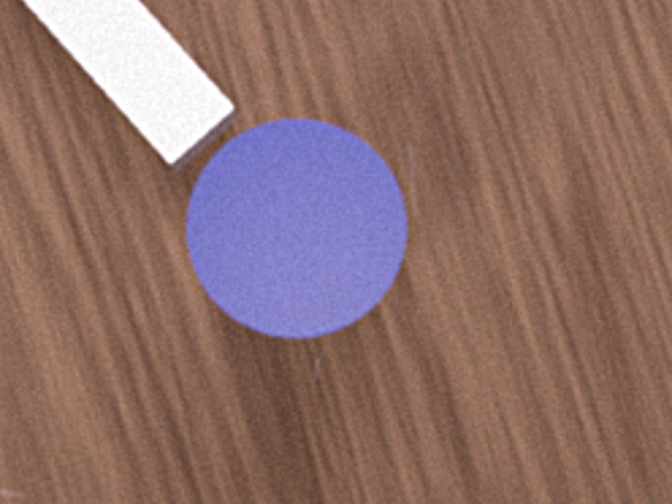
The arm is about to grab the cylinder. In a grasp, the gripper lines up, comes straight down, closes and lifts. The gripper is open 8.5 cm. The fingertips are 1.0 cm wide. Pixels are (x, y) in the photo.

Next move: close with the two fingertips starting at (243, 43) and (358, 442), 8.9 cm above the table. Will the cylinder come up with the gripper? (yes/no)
yes
